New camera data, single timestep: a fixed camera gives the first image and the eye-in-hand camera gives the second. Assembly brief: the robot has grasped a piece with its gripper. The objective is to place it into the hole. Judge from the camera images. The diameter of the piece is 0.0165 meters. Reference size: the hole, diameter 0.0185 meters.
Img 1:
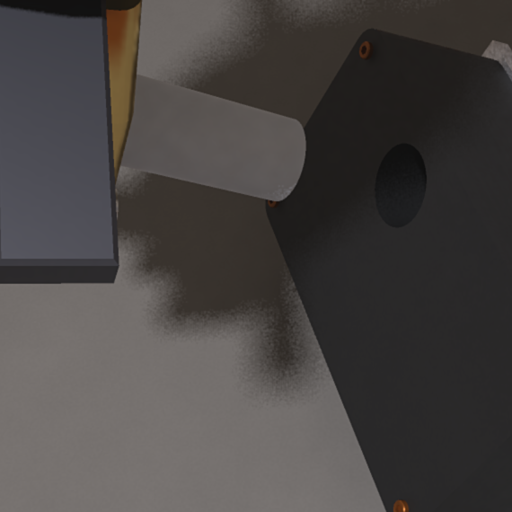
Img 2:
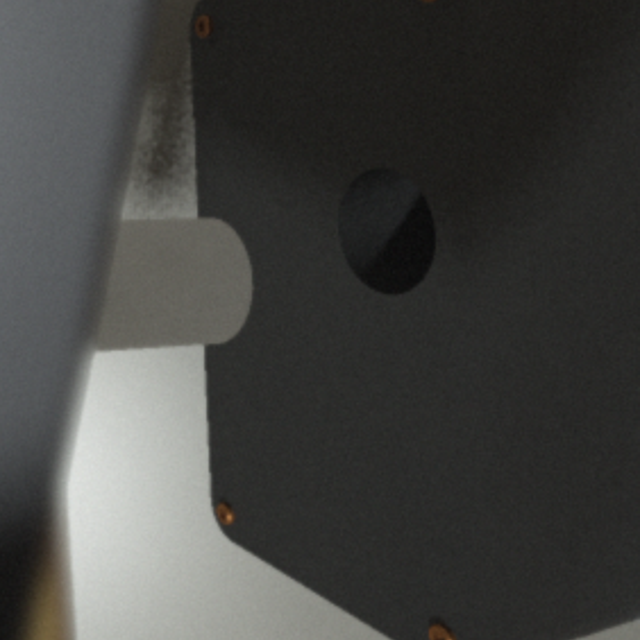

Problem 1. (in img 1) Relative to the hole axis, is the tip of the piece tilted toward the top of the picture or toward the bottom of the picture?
down

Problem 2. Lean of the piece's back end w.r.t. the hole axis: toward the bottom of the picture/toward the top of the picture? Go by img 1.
up

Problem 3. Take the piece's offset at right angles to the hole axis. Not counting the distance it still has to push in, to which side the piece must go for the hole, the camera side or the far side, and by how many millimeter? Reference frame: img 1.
To the far side, 4.7 mm.

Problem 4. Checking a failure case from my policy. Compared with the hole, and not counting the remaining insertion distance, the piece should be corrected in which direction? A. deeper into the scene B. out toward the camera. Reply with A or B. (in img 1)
A

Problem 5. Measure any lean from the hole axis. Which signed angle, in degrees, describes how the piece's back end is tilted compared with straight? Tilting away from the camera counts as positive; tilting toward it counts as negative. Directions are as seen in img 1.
+3°

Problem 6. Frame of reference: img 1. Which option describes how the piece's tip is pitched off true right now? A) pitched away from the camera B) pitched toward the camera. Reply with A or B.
B

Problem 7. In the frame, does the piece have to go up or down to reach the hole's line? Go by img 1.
It has to go down in the frame.
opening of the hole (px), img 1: [399, 185]
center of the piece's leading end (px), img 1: [283, 159]
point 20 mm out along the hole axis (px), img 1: [323, 174]
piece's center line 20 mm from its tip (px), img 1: [189, 135]
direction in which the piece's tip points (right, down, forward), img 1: [0.79, 0.13, 0.59]
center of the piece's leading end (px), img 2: [210, 280]
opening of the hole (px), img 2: [383, 231]
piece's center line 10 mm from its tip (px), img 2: [145, 283]
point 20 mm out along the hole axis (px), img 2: [269, 247]
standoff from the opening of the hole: 32.8 mm
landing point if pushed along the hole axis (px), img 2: [408, 251]
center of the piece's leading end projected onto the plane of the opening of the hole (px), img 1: [414, 179]

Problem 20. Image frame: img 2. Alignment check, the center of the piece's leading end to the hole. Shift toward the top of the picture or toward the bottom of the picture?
up

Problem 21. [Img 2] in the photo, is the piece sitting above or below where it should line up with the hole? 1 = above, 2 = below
2
